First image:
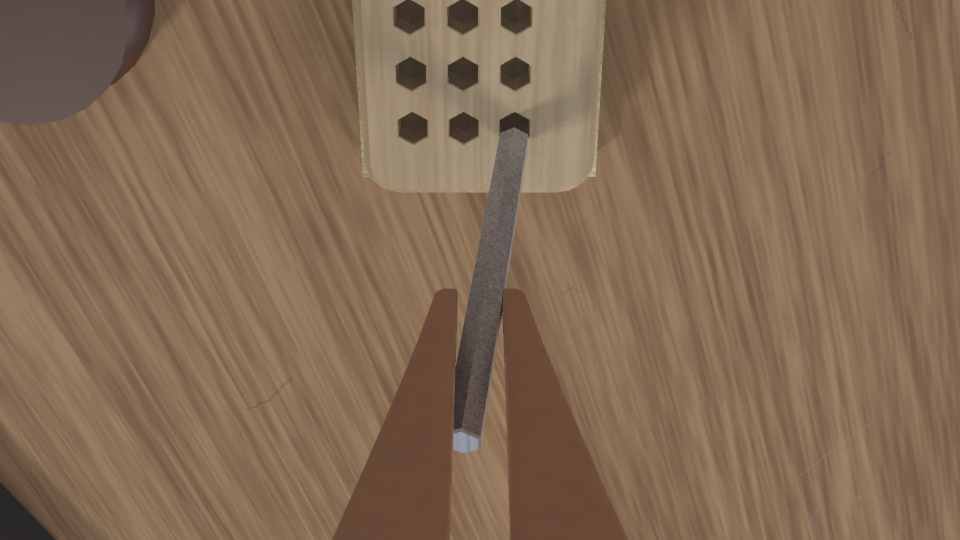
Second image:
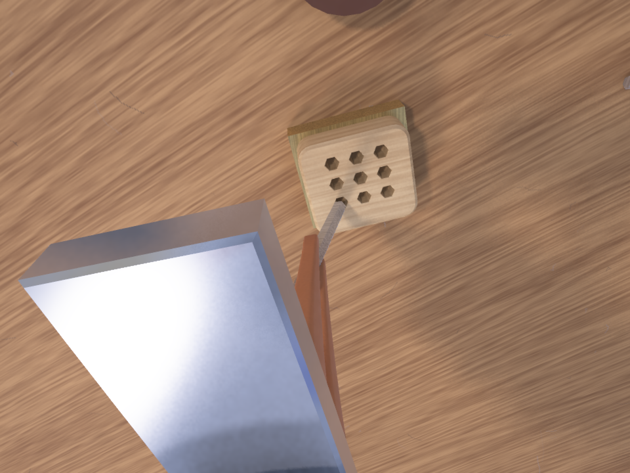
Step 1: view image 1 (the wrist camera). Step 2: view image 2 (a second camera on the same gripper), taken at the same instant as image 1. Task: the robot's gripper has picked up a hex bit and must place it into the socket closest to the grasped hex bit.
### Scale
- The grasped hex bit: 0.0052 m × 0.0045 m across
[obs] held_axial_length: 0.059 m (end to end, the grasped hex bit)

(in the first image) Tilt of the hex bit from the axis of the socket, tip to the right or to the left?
Right
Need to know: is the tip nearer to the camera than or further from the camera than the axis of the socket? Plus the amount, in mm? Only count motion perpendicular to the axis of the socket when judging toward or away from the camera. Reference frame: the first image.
Further, 0.9 mm
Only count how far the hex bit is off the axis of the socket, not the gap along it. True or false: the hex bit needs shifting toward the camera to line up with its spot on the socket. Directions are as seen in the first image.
True
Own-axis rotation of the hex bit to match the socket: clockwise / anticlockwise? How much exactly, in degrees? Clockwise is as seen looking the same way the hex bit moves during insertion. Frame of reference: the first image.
0°
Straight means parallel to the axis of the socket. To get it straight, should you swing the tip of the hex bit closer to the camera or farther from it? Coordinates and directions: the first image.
farther
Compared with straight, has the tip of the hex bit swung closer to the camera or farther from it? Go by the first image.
closer
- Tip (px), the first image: (514, 139)
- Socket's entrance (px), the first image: (514, 128)
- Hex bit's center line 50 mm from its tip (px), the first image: (471, 385)
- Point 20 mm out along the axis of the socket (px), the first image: (518, 177)
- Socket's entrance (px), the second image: (341, 203)
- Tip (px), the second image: (339, 206)
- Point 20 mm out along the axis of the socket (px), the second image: (348, 230)
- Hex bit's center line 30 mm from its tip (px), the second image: (321, 244)
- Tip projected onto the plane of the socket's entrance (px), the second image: (338, 203)
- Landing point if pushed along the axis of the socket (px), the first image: (513, 133)
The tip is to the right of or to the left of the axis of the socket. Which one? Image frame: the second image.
Left
